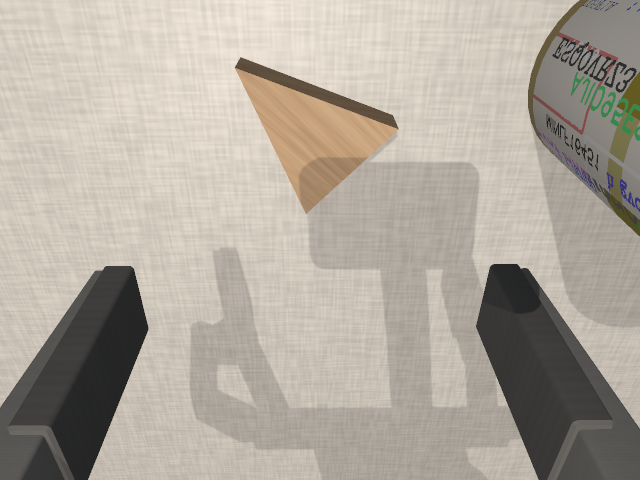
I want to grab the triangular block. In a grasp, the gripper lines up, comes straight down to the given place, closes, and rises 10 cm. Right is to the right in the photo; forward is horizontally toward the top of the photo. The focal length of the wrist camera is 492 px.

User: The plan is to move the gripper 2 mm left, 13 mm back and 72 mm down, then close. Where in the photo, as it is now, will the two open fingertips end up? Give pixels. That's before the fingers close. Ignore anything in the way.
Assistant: [202, 200] and [413, 199]

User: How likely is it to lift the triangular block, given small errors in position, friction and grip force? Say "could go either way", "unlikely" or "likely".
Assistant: could go either way

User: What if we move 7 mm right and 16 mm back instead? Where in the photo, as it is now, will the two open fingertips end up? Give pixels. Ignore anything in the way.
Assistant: [184, 350] and [498, 348]

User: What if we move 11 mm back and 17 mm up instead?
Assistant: [128, 394] and [496, 391]
